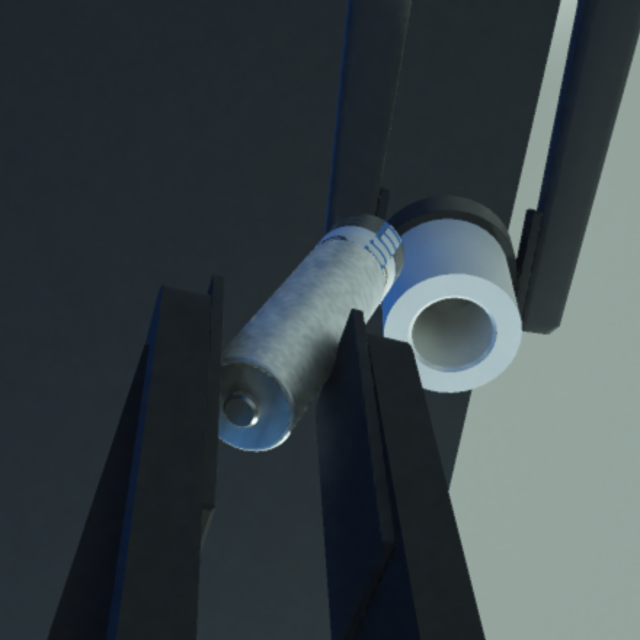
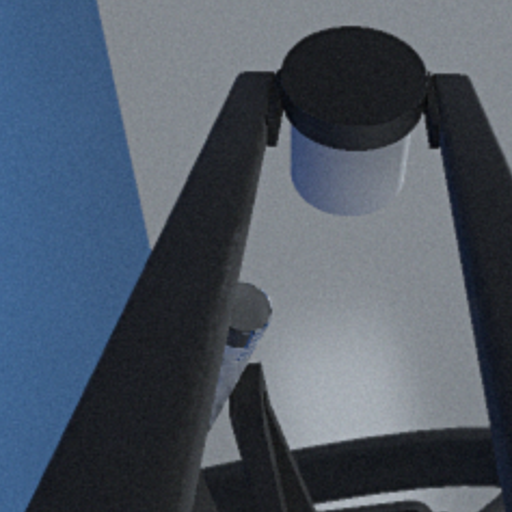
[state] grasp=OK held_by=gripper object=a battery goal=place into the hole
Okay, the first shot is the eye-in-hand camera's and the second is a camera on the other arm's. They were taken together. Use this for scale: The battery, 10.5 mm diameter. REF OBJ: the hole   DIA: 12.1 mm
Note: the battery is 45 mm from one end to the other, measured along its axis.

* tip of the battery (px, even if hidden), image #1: (365, 251)
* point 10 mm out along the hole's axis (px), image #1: (457, 370)
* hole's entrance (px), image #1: (452, 335)
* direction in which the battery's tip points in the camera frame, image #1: [0.33, -0.46, 0.82]

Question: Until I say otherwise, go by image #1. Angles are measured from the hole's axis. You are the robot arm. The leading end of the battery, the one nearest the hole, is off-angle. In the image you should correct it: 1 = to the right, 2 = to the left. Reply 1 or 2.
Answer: 2
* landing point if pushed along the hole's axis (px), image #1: (363, 200)

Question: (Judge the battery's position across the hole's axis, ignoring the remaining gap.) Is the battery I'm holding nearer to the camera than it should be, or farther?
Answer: It's nearer than it should be.

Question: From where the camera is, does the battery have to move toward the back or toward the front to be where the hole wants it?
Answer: back
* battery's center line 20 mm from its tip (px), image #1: (318, 312)
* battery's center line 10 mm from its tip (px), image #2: (230, 335)
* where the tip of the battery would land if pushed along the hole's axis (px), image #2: (240, 255)
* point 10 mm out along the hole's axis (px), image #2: (345, 204)

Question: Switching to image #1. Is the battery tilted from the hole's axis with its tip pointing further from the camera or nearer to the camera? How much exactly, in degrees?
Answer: 8 degrees further

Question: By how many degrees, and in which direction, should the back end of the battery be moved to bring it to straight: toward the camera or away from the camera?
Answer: 8°, away from the camera
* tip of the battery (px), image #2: (244, 306)
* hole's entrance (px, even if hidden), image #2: (347, 170)

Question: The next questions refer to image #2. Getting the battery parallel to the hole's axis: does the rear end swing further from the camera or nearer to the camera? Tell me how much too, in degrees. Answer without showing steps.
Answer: 1 degree further

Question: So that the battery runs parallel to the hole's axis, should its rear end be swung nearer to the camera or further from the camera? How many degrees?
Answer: 1 degree further
